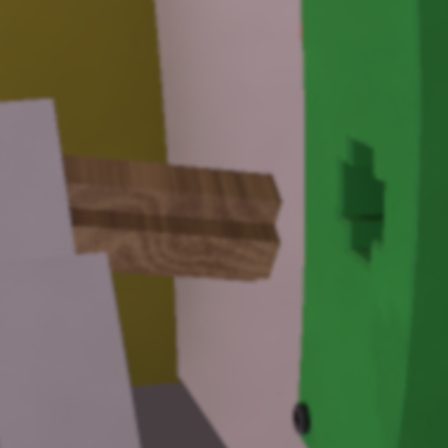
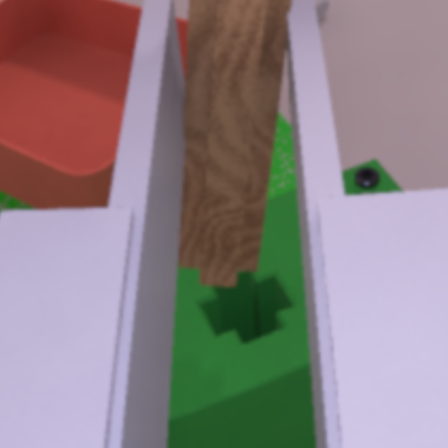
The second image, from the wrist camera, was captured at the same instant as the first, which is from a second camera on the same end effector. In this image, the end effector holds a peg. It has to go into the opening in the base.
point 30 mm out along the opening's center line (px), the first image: (146,218)
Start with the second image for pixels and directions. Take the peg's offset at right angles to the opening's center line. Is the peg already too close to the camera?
No
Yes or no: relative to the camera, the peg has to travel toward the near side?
Yes
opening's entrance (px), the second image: (246,303)
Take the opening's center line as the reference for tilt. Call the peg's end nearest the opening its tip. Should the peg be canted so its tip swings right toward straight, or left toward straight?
Right
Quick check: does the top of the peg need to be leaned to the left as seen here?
Yes.
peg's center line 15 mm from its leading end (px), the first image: (159,220)
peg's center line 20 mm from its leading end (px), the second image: (225,171)
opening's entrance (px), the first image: (359,201)
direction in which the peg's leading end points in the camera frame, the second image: [-0.07, 0.84, 0.54]
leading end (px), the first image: (264,228)
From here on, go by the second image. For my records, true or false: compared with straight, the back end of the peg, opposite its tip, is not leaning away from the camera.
False
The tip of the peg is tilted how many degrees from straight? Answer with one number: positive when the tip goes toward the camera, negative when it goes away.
+3°
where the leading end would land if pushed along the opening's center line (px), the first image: (351,221)
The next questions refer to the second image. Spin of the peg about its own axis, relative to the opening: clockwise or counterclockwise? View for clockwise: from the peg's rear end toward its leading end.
clockwise
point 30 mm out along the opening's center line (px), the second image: (234,193)
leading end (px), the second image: (217,256)
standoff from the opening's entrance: 13.0 mm
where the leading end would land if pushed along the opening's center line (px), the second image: (224,299)
